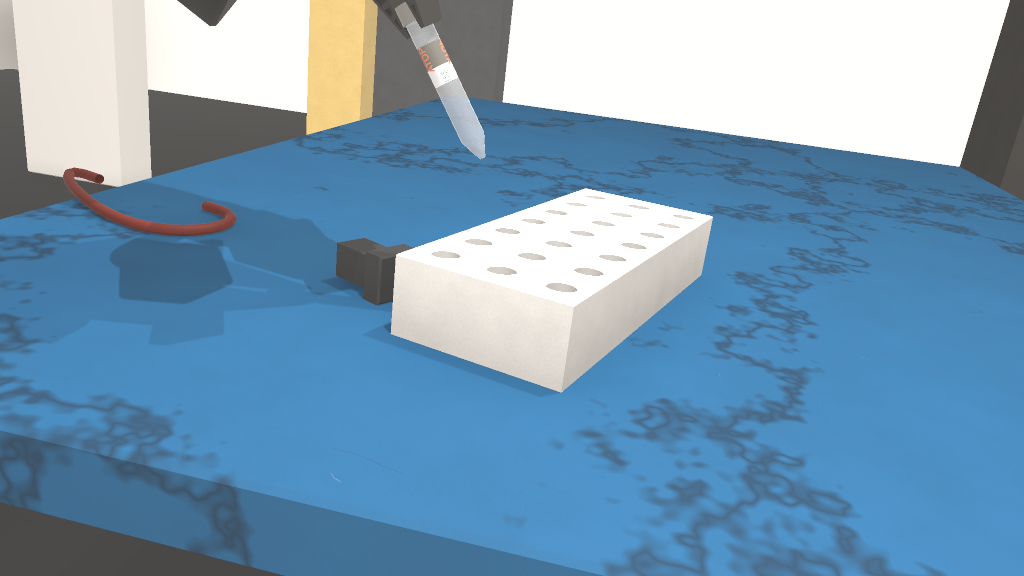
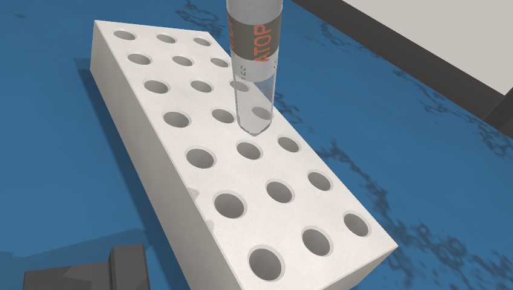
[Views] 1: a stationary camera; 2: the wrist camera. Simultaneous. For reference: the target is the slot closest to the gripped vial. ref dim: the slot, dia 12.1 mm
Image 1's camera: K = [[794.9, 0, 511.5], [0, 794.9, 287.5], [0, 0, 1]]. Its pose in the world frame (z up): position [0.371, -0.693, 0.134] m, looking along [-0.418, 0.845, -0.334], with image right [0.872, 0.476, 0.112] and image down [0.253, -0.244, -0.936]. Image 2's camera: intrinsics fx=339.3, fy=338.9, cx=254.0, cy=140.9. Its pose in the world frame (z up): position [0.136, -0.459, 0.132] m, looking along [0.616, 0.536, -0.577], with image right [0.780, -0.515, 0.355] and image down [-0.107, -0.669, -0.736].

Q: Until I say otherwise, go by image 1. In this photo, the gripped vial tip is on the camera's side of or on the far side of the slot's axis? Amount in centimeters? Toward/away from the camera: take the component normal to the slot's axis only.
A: far side, 0.29 cm
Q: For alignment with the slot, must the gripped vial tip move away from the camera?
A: no
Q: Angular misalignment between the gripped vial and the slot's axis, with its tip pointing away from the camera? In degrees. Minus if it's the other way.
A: -6
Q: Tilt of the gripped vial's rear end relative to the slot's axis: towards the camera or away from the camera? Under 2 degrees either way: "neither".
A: away
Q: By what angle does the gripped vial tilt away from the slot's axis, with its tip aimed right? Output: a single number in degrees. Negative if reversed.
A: 31
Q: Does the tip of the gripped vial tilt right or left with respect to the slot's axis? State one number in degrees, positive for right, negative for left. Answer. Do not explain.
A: 31
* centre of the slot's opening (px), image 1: [479, 240]
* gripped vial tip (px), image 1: [482, 158]
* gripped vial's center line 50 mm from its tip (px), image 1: [430, 47]
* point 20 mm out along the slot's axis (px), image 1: [483, 196]
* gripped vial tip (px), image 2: [254, 133]
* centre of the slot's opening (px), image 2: [230, 203]
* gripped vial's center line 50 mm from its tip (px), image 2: [254, 9]
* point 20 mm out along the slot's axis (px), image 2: [247, 168]
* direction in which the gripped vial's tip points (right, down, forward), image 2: [0.00, 0.45, 0.89]
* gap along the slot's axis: 3.58 cm
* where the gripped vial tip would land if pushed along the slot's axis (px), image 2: [221, 202]
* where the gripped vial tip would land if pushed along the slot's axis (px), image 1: [474, 238]
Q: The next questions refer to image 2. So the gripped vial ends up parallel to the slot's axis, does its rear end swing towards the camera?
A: no
